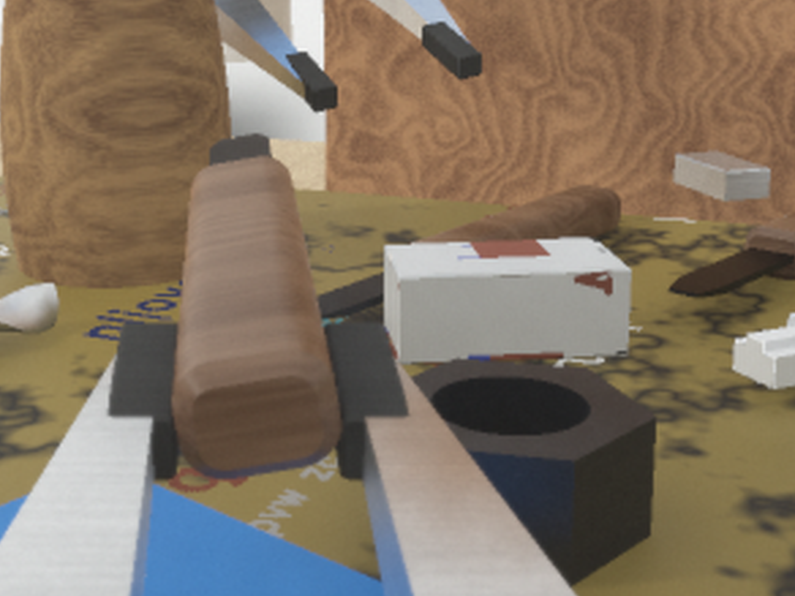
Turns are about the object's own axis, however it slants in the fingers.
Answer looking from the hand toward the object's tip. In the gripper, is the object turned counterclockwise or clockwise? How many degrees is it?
counterclockwise, 10 deg
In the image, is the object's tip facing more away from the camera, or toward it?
away
